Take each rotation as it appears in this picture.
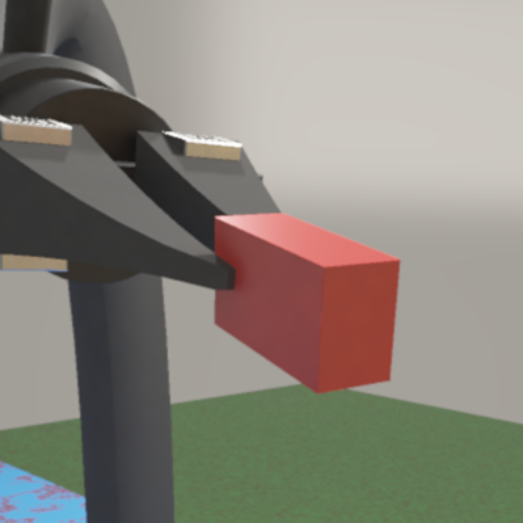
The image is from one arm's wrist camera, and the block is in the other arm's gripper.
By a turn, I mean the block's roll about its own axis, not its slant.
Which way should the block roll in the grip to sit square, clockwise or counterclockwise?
clockwise
